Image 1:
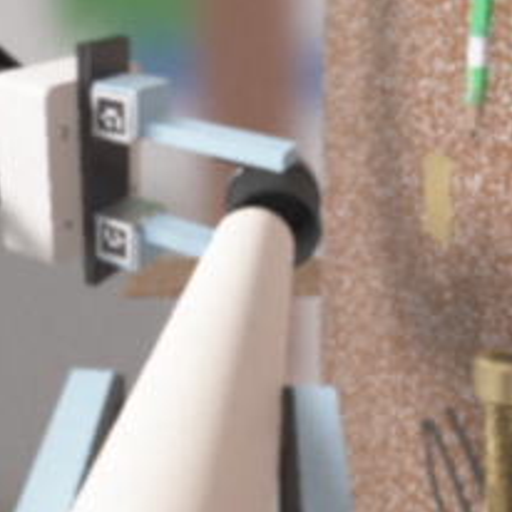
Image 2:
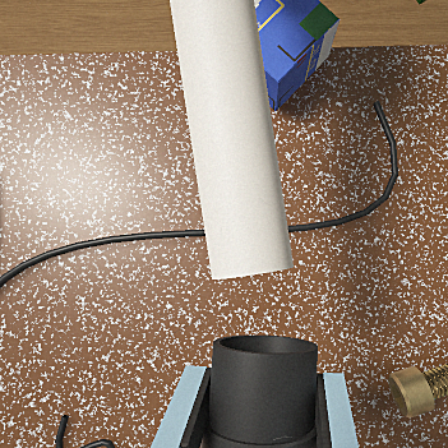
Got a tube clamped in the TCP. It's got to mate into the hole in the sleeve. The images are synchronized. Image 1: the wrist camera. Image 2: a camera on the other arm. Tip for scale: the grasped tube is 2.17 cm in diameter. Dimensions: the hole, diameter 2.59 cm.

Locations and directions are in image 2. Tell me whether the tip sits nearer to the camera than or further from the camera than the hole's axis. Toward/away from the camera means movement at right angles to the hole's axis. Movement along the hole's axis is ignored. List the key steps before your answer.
Image 2: tip at [253, 273], hole at [266, 343]
Image 1: tip at [253, 247], hole at [274, 230]
Let g be the gap along the axis, d the offset away from image 2's camera, and s the offset to the right in image 2
s ≈ -4.5 mm
In image 2 it looks 17.9 mm out along the axis: 0.98 g + 0.17 d = 17.9
In image 1 it looks -5.8 mm across the axis (right is positive): 1.0 d - 0.05 s = -5.8
Solving: g = 19.3 mm, d = -6.0 mm
So: nearer

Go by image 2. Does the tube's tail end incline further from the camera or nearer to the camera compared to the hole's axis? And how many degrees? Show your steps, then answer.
If it were straight, the tube would be seen about 92° from end-on
It's seen about 88° from end-on
Its tail end leans 92 - 88 = 4° nearer to the camera, so its tip points further from the camera
So: nearer, 4°

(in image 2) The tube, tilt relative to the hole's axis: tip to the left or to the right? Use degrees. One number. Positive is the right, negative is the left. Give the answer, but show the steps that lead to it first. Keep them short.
Tip at [253, 273]
50 mm back along its center line: [225, 85]
If it were straight, that would be at [263, 92]
The difference has a component of 37.8 px to the left
At about 3.74 px/mm, that's 37.8 / 3.74 = 10.1 mm
Its tail end leans asin(10.1 / 50) = 12° that way, so its tip points to the right
So: 12
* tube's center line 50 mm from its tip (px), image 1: [233, 319]
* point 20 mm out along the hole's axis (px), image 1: [275, 263]
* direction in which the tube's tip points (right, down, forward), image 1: [0.11, -0.18, 0.98]
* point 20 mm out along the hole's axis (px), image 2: [269, 271]
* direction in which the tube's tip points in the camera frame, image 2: [0.15, 0.99, 0.01]
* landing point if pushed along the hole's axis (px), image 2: [249, 346]
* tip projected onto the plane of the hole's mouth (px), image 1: [254, 217]

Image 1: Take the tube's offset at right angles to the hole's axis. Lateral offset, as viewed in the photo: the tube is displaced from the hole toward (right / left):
Left

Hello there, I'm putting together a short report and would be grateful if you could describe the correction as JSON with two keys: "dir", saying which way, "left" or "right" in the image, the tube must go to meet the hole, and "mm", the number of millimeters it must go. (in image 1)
{"dir": "right", "mm": 6.0}
